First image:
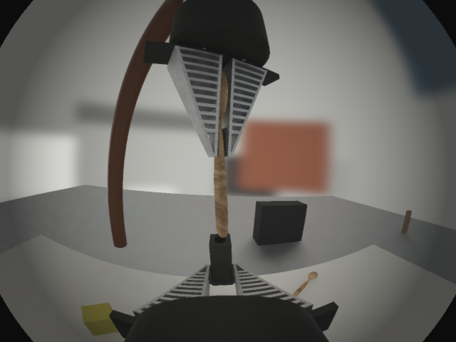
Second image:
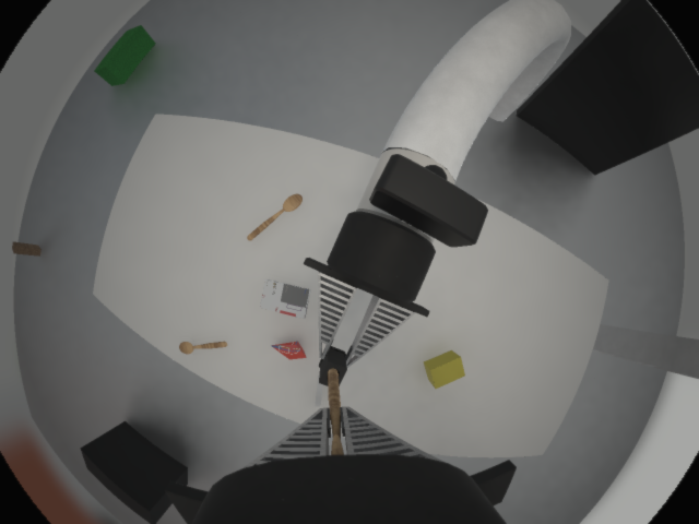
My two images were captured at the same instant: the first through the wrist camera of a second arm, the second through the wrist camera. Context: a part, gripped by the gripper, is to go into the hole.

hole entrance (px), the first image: [220, 239]
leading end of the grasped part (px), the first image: [222, 235]
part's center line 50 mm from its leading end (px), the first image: [219, 170]
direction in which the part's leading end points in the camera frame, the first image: [0.03, 1.00, 0.06]
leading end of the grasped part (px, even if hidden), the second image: [332, 373]
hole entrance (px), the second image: [333, 376]
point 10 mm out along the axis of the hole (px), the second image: [333, 381]
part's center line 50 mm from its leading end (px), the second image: [334, 405]
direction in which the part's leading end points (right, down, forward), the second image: [-0.08, 0.03, 1.00]
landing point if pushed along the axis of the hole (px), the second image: [332, 370]
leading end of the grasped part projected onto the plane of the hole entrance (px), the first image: [222, 241]
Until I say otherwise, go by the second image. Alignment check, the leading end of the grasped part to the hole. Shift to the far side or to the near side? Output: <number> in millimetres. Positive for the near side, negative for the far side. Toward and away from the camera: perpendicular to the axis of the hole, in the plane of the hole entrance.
-4.9
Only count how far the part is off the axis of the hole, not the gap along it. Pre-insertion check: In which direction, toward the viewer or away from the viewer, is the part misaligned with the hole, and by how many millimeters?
Toward the viewer, 4.9 mm
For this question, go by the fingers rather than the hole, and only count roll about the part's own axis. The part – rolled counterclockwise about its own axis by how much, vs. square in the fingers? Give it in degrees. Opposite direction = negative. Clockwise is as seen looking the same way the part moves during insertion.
0
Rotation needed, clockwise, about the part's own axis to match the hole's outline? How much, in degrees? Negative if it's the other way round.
26
